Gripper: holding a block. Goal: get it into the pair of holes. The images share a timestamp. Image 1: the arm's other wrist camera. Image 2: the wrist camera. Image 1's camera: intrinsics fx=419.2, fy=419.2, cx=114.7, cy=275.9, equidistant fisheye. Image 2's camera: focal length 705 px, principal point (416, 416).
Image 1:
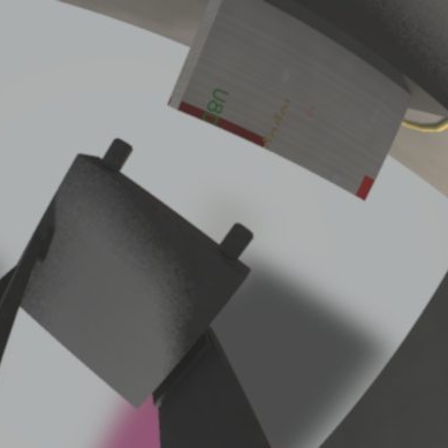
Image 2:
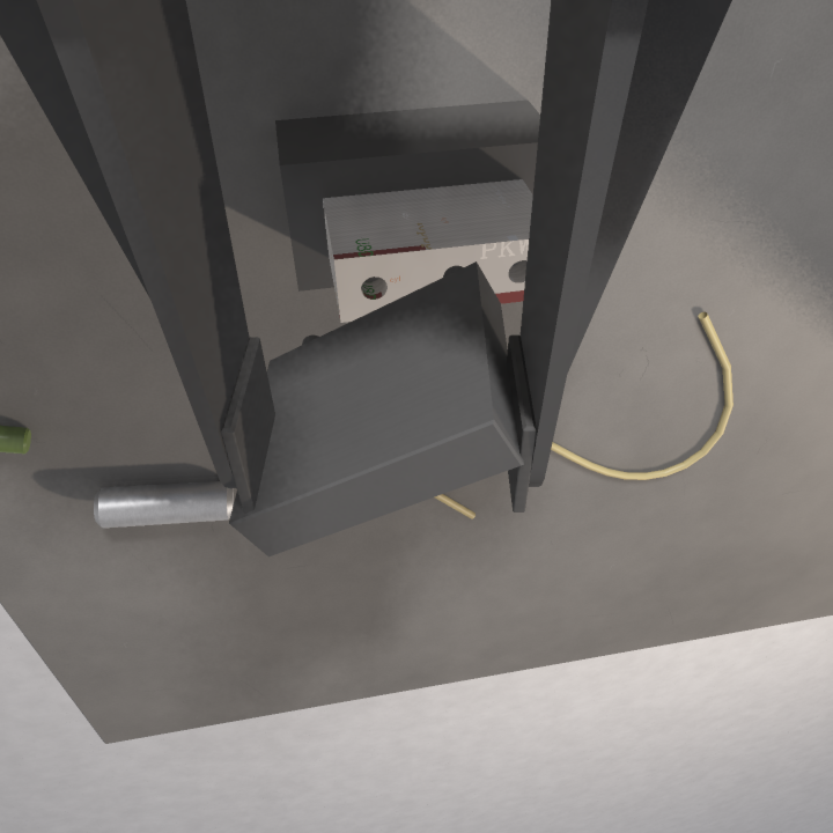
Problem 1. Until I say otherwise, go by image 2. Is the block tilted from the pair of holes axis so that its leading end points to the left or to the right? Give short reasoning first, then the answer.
Leading end at (382, 310)
50 mm back along its center line: (370, 492)
If it were straight, that would be at (428, 490)
The difference has a component of 55.8 px to the left
At about 6.3 px/mm, that's 55.8 / 6.3 = 8.9 mm
Its back end leans asin(8.9 / 50) = 10° that way, so its leading end points to the right
Answer: Right
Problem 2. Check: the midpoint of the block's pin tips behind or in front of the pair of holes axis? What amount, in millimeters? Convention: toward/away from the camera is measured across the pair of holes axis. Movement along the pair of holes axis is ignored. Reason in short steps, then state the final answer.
Image 2: leading end at (382, 310), pair of holes at (448, 280)
Image 1: leading end at (183, 182), pair of holes at (269, 150)
Let g be the gap along the axis, d the offset away from image 2's camera, and s the offset to the right in image 2
s ≈ -15.8 mm
In image 2 it looks 0.6 mm out along the axis: 0.57 g + 0.82 d + 0.07 s = 0.6
In image 1 it looks 14.9 mm out along the axis: 1.0 g - 0.02 d = 14.9
Solving: g = 14.7 mm, d = -8.2 mm
Answer: In front, 8.2 mm
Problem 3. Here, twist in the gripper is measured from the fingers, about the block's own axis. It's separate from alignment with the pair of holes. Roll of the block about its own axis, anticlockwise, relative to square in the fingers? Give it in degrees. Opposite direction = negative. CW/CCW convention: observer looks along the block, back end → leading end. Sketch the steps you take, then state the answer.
Across its leading end, its midline runs from (305, 347) to (467, 270)
Square in the fingers, that would run from (287, 311) to (477, 309)
So it's rolled about 29° anticlockwise
Answer: 29
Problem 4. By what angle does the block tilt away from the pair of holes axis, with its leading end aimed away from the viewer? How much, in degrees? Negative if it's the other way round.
3
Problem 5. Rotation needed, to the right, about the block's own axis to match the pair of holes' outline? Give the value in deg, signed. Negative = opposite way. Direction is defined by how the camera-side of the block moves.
29
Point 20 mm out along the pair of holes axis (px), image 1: (235, 223)
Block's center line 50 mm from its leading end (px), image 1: (77, 341)
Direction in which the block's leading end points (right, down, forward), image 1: [0.51, -0.77, -0.38]
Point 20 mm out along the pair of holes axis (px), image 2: (468, 331)
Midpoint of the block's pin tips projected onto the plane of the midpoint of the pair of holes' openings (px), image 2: (373, 273)
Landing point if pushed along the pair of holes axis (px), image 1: (209, 123)
